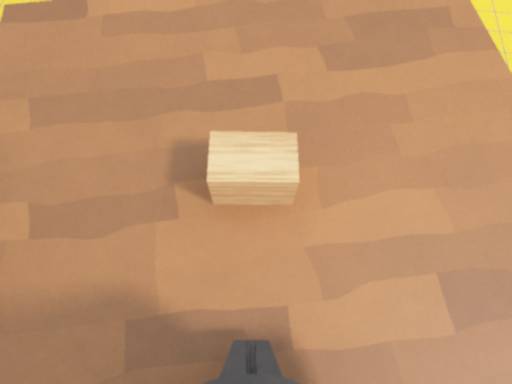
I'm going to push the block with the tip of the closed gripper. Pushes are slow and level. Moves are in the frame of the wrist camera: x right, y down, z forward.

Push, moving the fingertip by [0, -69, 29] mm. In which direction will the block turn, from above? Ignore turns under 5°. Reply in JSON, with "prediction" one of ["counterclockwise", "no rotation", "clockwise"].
{"prediction": "no rotation"}
